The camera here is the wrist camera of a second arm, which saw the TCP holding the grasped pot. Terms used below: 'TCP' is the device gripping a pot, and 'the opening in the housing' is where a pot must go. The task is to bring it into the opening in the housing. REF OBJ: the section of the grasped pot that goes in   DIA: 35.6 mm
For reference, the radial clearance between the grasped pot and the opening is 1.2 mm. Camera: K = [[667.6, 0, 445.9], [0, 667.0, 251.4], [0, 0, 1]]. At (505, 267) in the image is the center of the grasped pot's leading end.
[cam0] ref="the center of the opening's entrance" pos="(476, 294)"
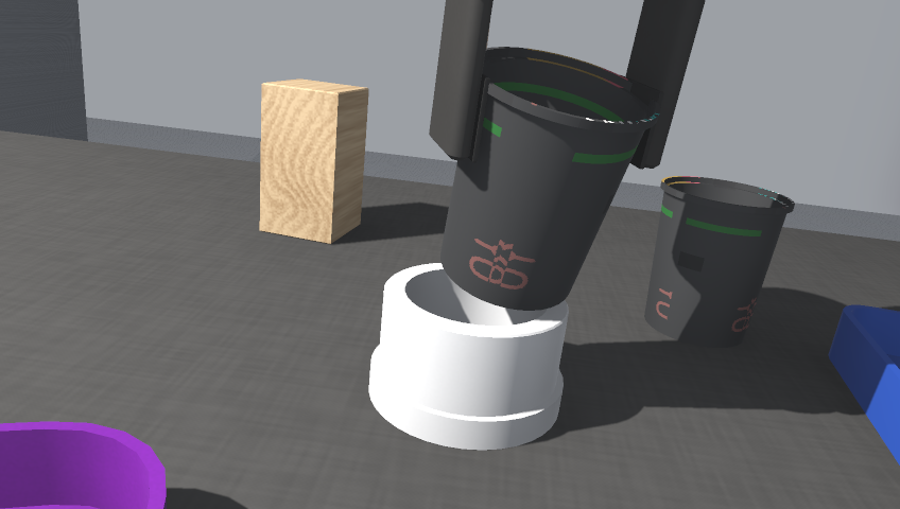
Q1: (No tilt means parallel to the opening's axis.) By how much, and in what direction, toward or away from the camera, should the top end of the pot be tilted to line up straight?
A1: 13.2° away from the camera
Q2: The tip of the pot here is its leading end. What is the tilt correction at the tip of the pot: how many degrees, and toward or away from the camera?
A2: 13.2° toward the camera
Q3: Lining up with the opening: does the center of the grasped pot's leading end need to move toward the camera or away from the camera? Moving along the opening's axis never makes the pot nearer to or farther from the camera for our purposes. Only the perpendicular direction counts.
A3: Toward
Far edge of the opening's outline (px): (480, 270)
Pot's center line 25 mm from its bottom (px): (532, 185)
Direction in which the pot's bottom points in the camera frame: [-0.21, 0.82, 0.53]
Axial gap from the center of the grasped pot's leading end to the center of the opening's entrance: 7 mm
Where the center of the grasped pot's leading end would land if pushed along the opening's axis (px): (502, 293)
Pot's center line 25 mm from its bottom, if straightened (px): (518, 175)
